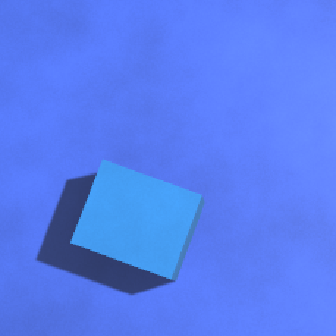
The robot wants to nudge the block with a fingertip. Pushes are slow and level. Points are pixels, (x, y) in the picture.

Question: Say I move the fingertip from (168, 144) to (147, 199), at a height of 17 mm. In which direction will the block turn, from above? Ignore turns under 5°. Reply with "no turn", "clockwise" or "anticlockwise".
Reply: no turn
